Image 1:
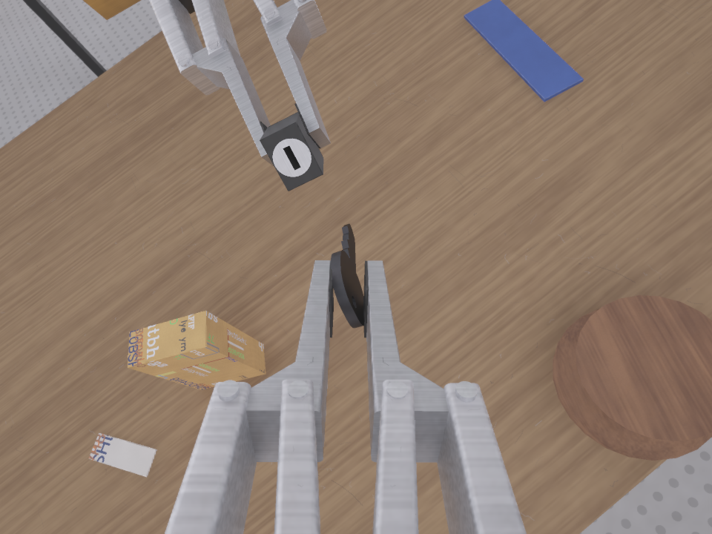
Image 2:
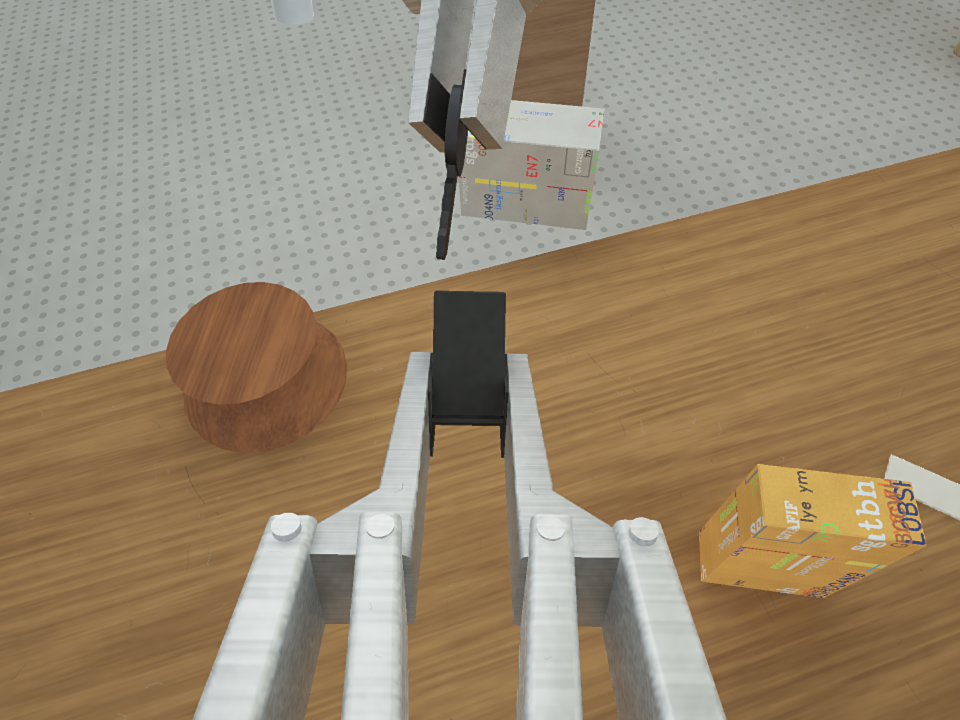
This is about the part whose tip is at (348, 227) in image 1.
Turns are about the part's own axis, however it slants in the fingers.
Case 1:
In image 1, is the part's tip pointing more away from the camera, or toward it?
away

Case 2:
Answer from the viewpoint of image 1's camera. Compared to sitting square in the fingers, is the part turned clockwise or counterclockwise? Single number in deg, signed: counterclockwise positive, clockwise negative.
21
